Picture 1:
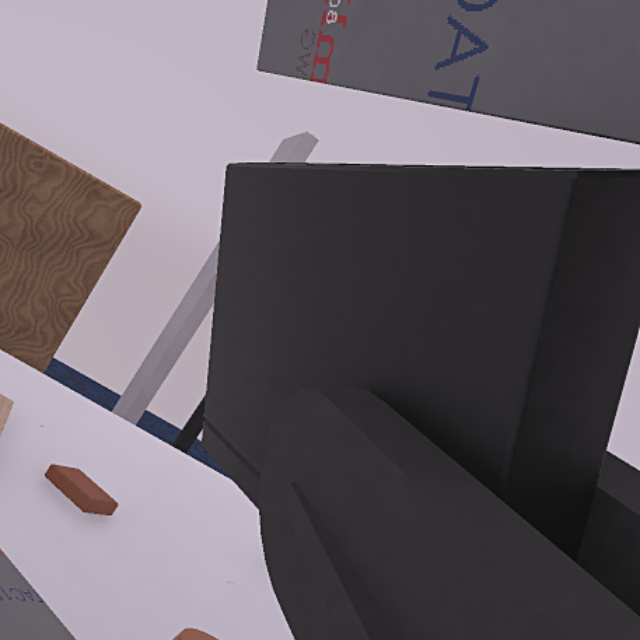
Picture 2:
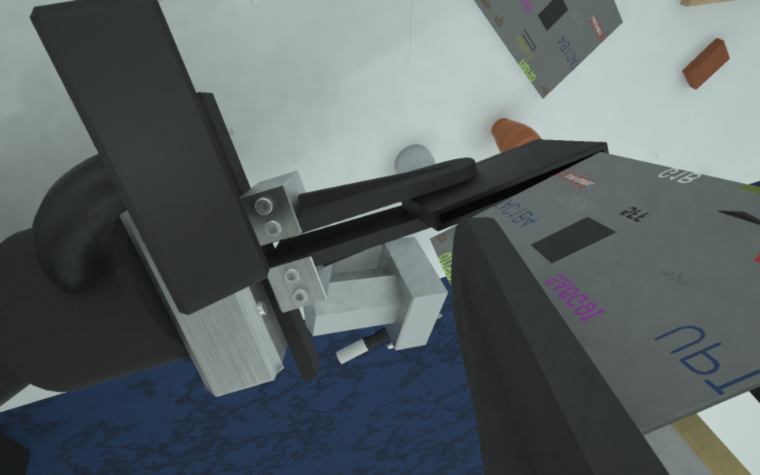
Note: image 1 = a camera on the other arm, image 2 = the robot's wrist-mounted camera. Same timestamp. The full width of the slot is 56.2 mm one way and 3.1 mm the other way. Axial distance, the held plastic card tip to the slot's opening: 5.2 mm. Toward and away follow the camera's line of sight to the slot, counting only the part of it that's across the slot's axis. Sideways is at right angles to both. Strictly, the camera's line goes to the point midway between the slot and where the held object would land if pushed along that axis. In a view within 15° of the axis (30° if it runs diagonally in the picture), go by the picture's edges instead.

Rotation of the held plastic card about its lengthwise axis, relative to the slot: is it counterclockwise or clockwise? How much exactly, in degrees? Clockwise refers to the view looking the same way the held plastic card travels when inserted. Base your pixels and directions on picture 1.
counterclockwise, 9°

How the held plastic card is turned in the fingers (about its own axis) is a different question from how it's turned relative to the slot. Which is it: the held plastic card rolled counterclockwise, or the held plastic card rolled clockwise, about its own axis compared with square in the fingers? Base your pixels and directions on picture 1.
counterclockwise

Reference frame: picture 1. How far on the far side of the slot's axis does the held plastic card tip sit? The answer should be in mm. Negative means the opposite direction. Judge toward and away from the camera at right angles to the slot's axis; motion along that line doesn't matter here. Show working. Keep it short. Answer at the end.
Picture 1: leading end at (421, 101), slot at (368, 164)
Picture 2: leading end at (513, 197), slot at (524, 186)
Let g be the gap along the axis, d the offset away from picture 1's camera, and s the offset to the right in picture 1
s ≈ 3.5 mm
In picture 1 it looks 5.1 mm out along the axis: 1.0 g + 0.02 d = 5.1
In picture 2 it looks -2.0 mm out along the axis: 0.51 g + 0.86 d + 0.06 s = -2.0
Solving: g = 5.2 mm, d = -5.7 mm
Final answer: -5.7

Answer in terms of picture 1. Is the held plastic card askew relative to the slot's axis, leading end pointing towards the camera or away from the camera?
away

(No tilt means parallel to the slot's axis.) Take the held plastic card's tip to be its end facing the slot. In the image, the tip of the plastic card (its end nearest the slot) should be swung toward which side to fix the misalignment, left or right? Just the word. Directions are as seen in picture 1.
right

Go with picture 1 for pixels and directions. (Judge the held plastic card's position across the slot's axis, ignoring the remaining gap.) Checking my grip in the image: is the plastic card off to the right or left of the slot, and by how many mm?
Right, 3.5 mm

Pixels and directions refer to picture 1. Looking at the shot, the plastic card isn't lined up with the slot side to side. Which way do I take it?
Left
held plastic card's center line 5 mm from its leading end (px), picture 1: (439, 36)
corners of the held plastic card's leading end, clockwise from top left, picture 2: (433, 236), (595, 154), (596, 156), (434, 238)
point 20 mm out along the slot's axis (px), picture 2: (564, 195)
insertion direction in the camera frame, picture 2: [-0.20, -0.24, 0.95]
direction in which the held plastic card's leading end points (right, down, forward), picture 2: [-0.03, -0.30, 0.95]
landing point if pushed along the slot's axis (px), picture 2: (504, 195)
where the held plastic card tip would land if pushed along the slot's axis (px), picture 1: (411, 165)

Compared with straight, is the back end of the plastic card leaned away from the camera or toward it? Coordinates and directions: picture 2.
Toward the camera

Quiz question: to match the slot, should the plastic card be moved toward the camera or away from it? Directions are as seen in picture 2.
Away from it

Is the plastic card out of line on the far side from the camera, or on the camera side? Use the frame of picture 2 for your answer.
On the camera side, 5.3 mm.
